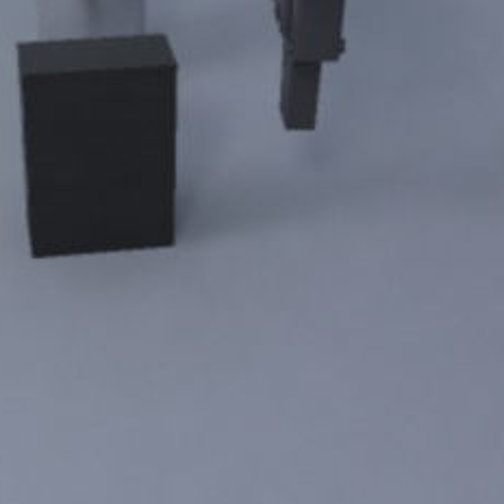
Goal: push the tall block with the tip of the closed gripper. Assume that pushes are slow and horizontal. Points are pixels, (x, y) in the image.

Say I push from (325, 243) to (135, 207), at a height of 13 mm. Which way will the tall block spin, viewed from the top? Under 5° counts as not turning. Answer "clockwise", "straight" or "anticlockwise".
straight
